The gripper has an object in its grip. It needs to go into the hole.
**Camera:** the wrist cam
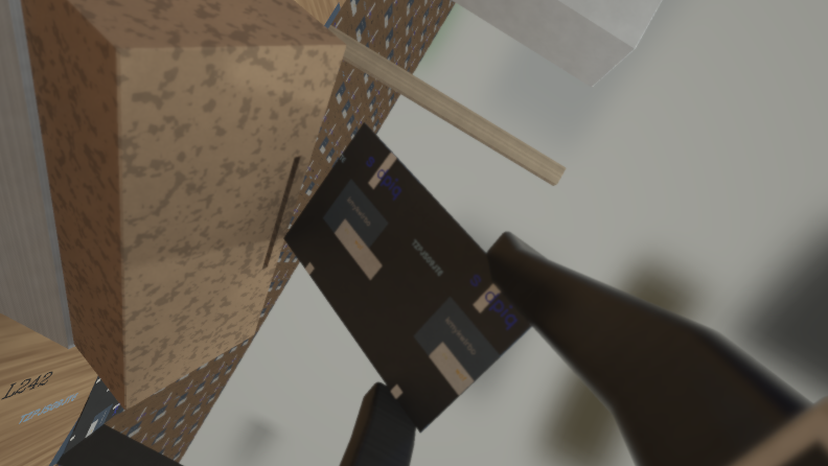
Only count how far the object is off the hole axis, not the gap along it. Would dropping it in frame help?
Yes
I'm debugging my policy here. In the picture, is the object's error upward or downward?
Upward
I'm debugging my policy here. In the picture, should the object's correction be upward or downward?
Downward
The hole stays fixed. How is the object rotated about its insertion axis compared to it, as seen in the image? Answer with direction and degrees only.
clockwise 20 degrees
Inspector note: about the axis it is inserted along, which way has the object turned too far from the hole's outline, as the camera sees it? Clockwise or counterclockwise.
clockwise
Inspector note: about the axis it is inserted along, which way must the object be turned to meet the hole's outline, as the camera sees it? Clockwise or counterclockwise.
counterclockwise
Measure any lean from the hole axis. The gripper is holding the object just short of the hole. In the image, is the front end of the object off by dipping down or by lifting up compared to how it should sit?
up
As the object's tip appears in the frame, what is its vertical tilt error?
Tip tilted up
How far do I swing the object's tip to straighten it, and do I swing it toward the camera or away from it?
9°, toward the camera
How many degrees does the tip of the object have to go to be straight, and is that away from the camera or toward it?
9°, toward the camera
